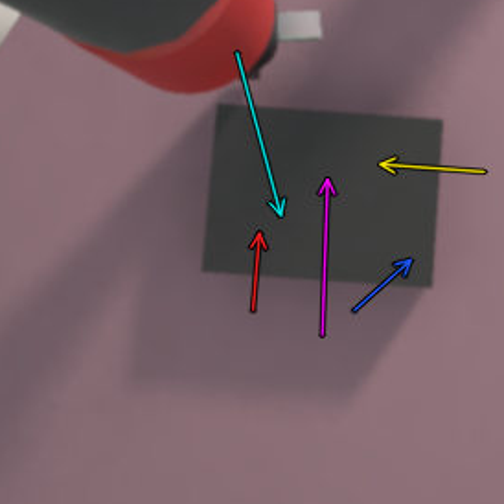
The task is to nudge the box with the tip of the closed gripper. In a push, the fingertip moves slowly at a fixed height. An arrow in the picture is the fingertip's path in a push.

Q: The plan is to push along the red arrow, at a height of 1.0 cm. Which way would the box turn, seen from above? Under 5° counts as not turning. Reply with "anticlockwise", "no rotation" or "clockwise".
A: clockwise
